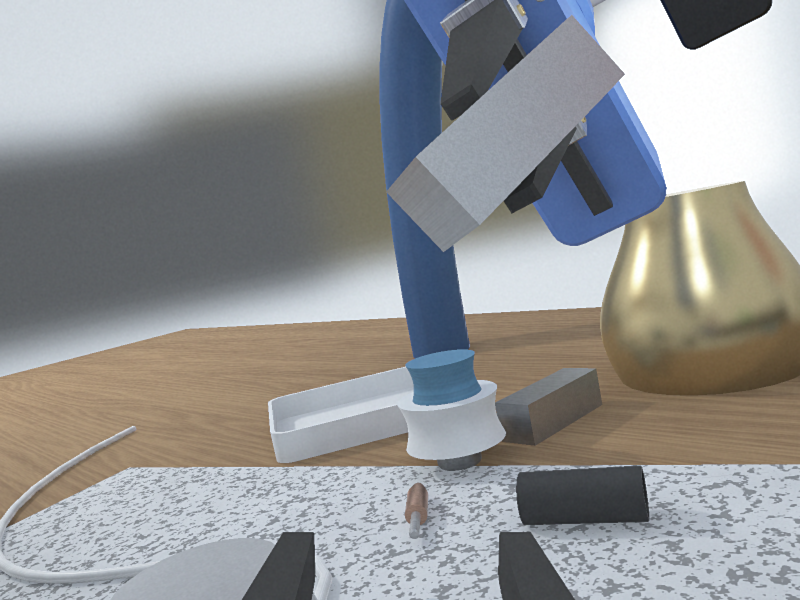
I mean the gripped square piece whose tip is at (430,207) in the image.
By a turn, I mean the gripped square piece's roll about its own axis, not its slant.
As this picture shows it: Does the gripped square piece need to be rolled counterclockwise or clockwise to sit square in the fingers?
clockwise

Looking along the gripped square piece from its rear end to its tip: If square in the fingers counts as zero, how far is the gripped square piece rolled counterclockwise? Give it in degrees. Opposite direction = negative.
-16

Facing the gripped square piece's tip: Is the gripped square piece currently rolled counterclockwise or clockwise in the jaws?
counterclockwise
